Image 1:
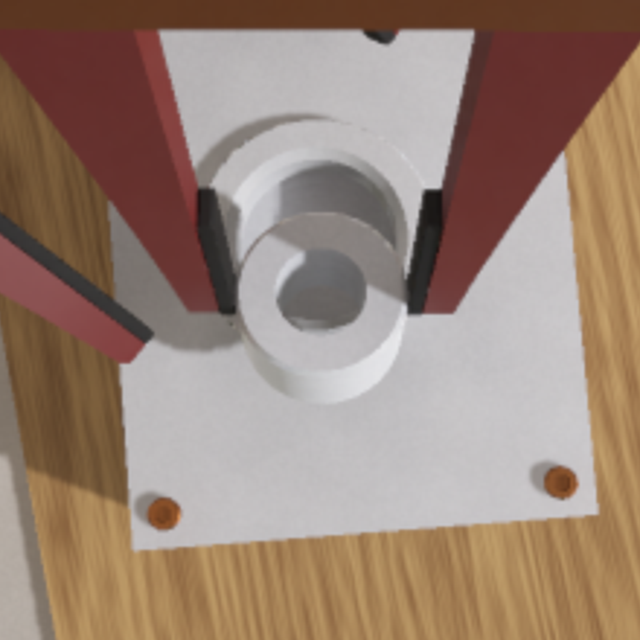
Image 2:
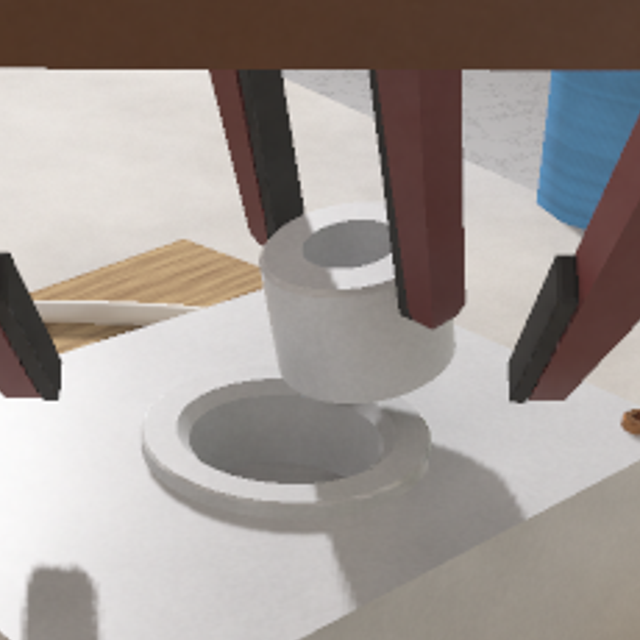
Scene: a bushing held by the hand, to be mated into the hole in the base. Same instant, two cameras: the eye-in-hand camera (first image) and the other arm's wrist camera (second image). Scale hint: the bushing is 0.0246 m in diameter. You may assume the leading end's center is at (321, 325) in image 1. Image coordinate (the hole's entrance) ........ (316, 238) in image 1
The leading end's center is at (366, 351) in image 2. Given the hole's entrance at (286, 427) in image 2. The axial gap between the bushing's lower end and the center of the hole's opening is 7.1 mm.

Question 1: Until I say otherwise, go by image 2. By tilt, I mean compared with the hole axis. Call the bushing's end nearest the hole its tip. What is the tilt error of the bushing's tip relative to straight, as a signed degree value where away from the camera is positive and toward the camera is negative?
+8°
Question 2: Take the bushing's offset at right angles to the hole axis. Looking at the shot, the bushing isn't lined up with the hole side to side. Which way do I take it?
Left
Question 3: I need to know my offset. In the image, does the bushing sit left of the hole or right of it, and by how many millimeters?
Right of it, 10.1 mm
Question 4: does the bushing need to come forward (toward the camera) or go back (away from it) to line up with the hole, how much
forward, 10.2 mm
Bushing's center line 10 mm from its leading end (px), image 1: (321, 306)
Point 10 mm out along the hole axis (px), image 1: (314, 230)
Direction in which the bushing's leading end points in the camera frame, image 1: [0.01, 0.29, 0.96]
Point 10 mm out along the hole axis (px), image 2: (289, 360)
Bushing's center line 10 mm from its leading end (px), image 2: (357, 289)
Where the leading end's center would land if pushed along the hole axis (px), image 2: (362, 397)
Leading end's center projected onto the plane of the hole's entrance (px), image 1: (322, 327)
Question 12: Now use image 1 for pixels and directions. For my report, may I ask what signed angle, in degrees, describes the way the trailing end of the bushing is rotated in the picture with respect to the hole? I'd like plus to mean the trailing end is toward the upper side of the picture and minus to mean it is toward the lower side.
+13°
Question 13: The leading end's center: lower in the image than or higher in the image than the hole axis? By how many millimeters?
Lower, 14.3 mm
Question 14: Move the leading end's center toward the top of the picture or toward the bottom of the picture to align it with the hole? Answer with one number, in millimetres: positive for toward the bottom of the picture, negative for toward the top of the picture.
-14.3
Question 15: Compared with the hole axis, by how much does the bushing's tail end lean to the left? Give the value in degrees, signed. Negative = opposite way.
-1
